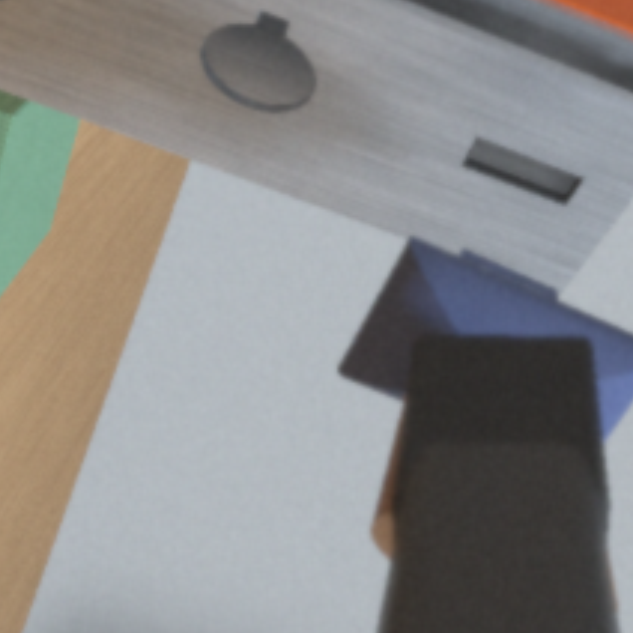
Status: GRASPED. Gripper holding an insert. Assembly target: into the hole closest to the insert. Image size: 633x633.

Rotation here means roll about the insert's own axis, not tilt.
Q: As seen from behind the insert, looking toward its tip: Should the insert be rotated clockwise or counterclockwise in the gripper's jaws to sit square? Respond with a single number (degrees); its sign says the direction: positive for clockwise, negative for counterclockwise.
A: -26.5
